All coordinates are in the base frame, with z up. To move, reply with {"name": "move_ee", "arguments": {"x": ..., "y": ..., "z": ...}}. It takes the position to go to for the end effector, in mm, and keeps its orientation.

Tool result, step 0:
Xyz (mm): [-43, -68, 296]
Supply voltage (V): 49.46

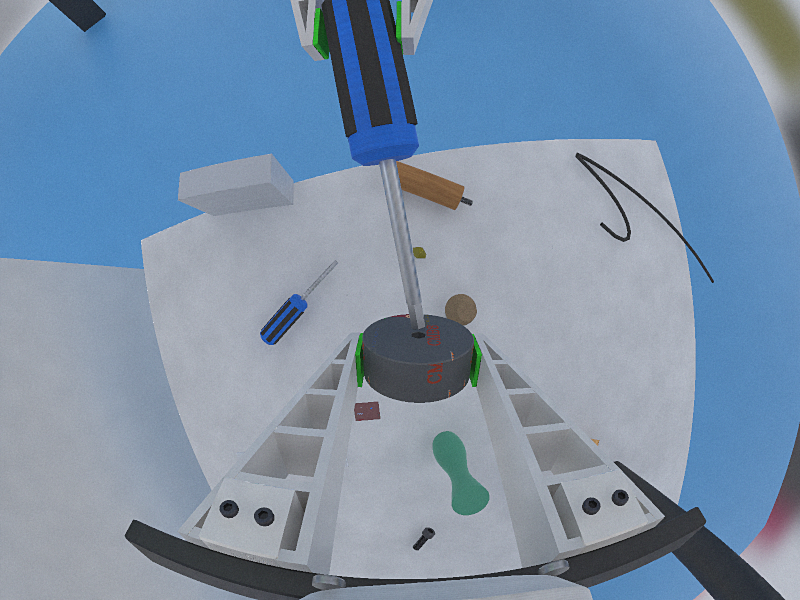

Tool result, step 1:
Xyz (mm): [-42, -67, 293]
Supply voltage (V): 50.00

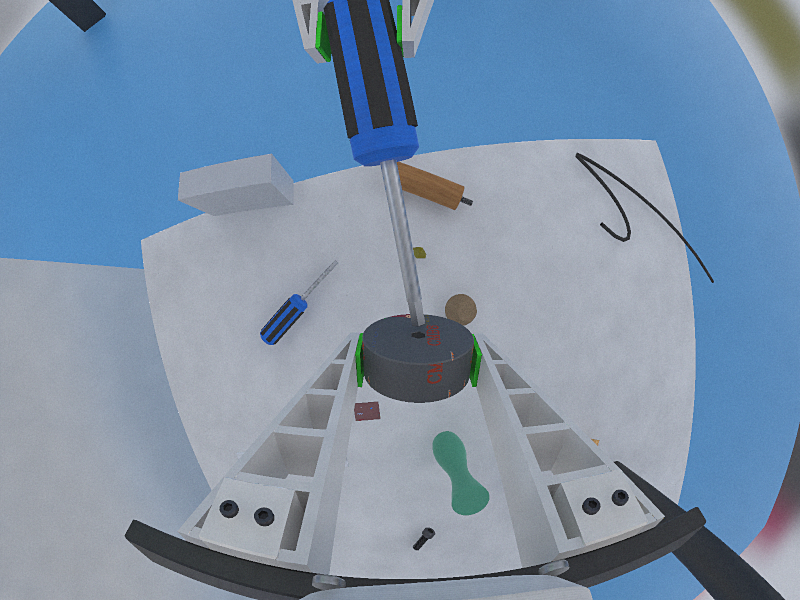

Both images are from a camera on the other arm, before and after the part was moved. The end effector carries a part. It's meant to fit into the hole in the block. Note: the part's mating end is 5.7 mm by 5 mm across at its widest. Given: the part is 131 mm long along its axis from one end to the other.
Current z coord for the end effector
293

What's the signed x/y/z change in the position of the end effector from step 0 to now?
[1, 1, -3]

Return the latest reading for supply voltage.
50.00 V
